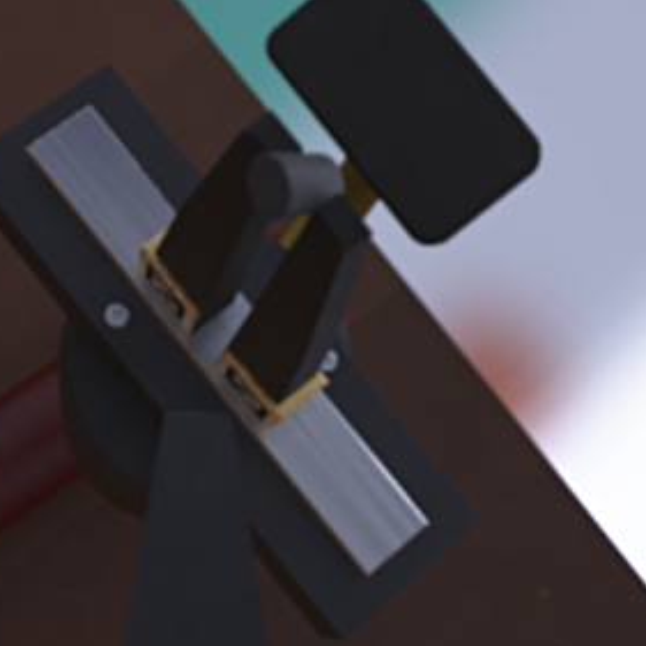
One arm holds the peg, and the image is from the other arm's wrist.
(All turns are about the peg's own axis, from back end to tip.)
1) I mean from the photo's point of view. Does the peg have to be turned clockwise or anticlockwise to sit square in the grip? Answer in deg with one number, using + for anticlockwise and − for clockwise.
+27.6

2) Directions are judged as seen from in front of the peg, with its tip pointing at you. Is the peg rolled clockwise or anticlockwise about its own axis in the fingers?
Clockwise
